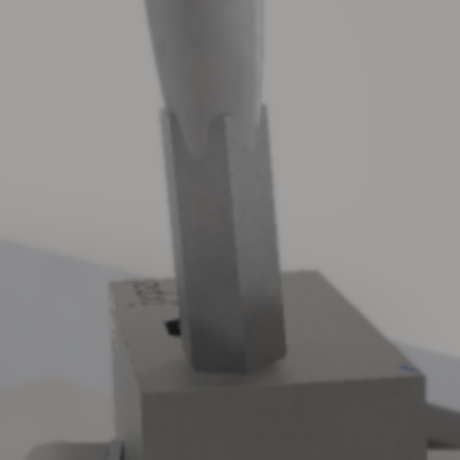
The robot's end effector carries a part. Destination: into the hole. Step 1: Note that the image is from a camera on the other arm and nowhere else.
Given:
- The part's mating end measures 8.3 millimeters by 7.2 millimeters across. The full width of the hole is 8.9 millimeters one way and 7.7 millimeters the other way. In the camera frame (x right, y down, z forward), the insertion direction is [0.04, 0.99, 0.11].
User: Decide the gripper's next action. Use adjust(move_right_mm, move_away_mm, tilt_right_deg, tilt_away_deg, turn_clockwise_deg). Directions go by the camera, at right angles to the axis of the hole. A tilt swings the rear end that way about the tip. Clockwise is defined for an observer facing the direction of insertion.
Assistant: adjust(-1.7, 10.6, 3, 4, 4)
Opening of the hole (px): [212, 326]
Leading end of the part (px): [234, 356]
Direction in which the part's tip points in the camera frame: [0.10, 0.98, 0.17]
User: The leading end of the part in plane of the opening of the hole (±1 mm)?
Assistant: Yes
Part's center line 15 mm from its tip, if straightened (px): [227, 160]
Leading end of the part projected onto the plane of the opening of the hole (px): [234, 362]
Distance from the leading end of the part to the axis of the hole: 10.7 mm
